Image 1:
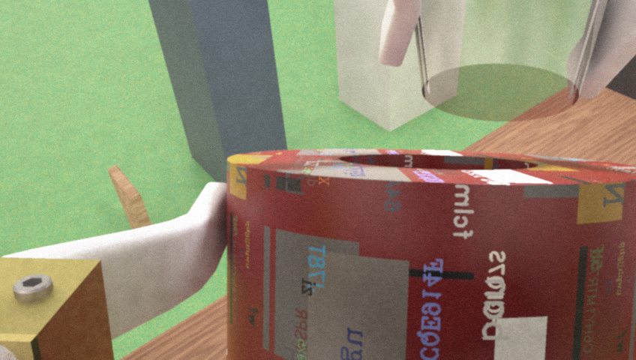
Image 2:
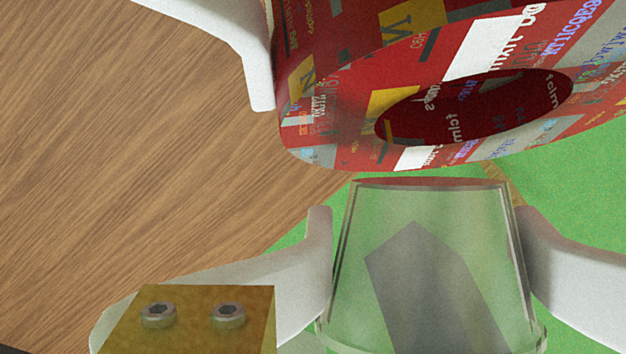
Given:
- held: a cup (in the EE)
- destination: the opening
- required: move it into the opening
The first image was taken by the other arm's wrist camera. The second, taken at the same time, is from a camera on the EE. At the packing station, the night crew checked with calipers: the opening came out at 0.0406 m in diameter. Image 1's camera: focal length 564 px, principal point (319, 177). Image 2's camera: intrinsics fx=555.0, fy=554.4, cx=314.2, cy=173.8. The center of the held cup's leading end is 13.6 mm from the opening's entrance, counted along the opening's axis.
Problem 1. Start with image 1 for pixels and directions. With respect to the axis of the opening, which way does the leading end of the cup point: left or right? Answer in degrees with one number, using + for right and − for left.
-2
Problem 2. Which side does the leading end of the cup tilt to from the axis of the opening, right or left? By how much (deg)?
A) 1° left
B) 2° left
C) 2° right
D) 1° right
B
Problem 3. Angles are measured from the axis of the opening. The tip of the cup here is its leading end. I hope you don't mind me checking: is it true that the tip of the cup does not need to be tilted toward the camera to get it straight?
Yes
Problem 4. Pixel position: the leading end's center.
(497, 96)
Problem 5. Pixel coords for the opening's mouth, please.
(434, 160)
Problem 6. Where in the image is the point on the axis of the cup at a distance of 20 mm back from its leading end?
(504, 7)
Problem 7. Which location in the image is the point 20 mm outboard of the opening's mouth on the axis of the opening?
(438, 63)
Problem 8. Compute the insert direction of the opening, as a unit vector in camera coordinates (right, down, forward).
[-0.02, 0.99, 0.11]
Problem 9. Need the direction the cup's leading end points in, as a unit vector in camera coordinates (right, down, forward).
[-0.14, 0.97, -0.22]
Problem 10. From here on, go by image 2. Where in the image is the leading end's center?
(427, 180)
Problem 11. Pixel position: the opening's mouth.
(469, 113)
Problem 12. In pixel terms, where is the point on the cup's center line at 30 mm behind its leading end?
(426, 327)
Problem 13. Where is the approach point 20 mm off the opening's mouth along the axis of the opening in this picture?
(490, 205)
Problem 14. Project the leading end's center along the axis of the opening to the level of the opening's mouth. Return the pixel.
(415, 117)
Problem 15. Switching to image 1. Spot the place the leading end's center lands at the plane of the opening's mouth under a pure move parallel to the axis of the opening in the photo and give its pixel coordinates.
(493, 162)
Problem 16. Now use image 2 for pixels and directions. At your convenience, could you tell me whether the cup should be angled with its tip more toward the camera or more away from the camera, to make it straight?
Away
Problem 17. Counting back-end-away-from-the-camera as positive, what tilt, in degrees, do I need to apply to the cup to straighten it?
-16 degrees
